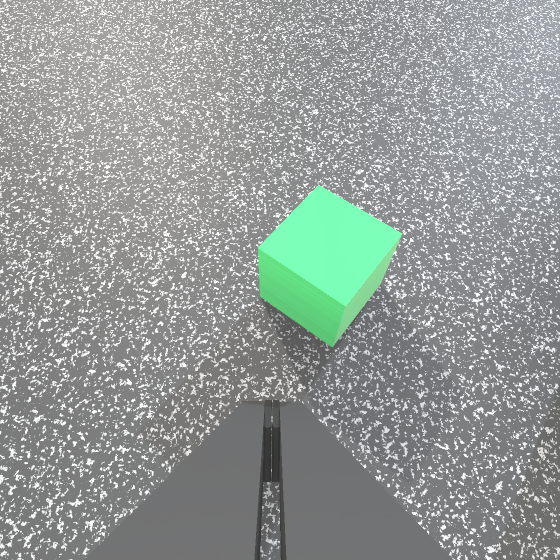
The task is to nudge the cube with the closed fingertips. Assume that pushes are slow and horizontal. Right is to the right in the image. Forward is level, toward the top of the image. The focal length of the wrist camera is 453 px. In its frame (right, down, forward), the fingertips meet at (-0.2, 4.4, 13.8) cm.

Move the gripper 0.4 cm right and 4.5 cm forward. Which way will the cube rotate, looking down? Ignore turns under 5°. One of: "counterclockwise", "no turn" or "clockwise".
clockwise
